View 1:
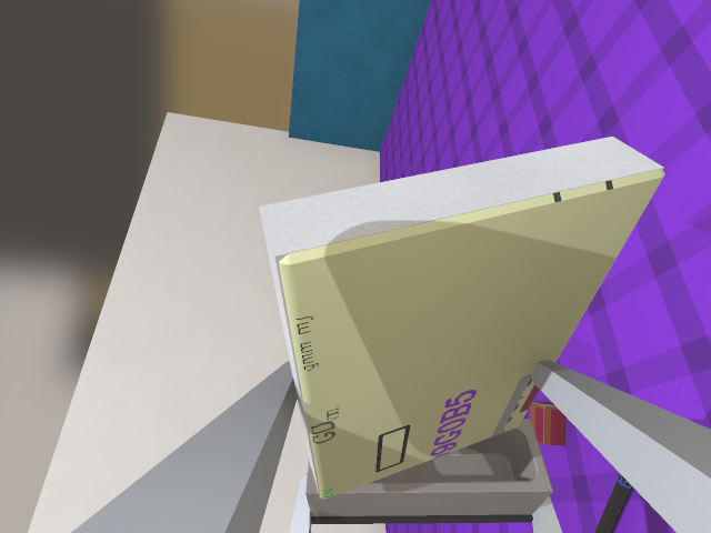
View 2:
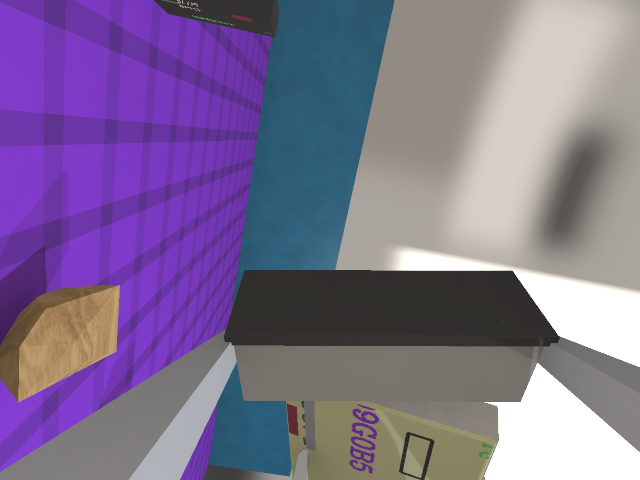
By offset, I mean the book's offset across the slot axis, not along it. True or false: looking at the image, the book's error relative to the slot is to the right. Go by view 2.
True
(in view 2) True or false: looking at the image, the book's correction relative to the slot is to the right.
False
